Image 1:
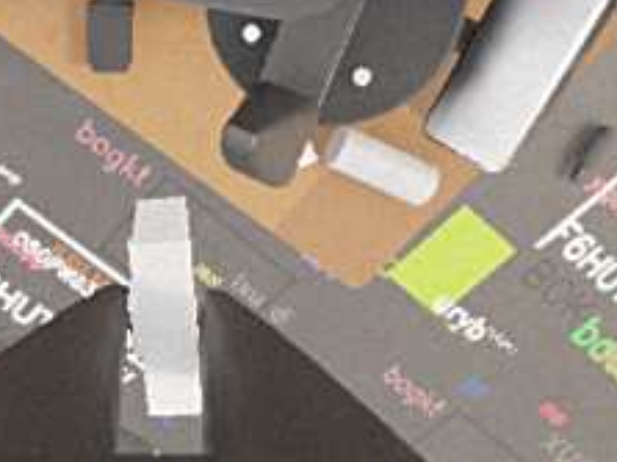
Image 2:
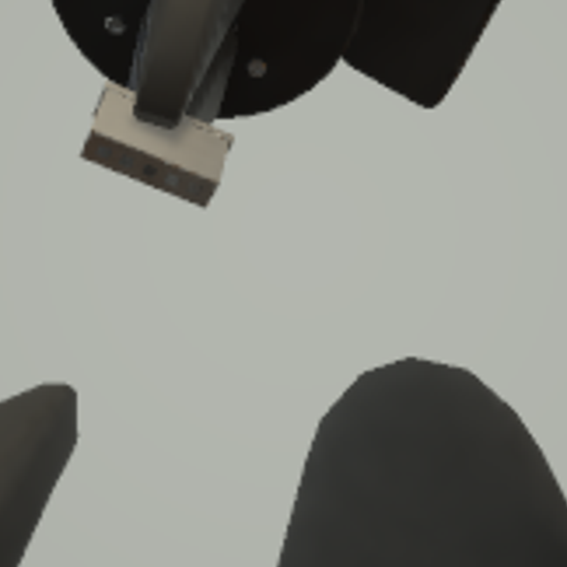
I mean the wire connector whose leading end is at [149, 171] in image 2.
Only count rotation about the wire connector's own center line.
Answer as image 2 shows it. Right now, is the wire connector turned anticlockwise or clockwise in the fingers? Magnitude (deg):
9 degrees clockwise

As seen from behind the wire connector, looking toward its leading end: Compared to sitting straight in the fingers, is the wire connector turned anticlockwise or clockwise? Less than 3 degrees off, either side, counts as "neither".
Anticlockwise

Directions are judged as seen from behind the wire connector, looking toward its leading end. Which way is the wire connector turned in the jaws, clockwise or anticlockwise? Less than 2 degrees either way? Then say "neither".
Anticlockwise

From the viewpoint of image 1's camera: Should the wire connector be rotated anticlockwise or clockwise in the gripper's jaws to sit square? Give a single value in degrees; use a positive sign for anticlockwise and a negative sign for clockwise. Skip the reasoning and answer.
-9
